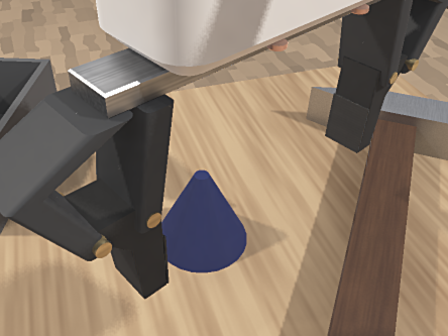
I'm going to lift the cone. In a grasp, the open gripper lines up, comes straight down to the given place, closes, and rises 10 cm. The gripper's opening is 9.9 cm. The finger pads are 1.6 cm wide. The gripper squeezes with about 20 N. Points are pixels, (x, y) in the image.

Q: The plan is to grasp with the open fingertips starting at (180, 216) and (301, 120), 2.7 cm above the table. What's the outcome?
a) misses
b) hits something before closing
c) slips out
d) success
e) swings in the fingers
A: d
